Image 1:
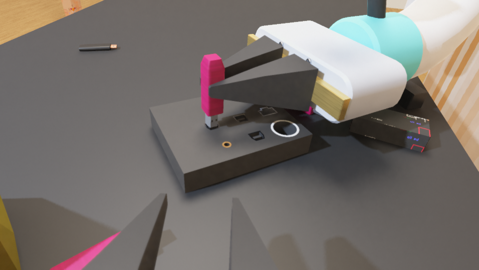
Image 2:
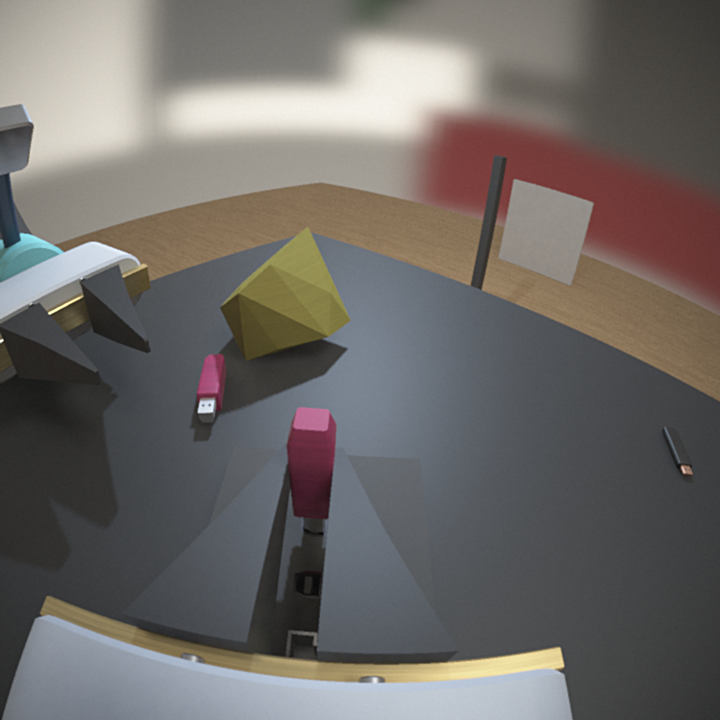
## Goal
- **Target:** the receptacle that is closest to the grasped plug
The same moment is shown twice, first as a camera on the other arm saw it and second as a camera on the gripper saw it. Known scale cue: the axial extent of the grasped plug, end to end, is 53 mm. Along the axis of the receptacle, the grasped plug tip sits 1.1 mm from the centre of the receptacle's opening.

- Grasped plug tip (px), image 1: (212, 124)
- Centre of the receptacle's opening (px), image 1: (212, 125)
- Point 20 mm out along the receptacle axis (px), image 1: (212, 102)
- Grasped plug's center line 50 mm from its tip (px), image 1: (212, 61)
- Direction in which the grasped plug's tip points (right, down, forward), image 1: [-0.05, 0.79, 0.60]
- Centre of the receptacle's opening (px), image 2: (314, 524)
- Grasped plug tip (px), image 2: (314, 522)
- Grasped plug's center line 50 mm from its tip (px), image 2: (311, 425)
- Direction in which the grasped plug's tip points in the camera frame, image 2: [-0.07, 0.82, 0.57]
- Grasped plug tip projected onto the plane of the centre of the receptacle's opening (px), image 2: (314, 524)
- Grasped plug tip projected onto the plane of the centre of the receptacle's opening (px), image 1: (212, 125)
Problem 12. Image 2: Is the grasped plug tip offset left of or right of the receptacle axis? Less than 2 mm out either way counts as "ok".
ok
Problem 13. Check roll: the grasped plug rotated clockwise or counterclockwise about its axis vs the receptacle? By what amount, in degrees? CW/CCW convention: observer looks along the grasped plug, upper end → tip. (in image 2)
0°
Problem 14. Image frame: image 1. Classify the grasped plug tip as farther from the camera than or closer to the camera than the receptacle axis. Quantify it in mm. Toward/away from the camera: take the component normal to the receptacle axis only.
0 mm
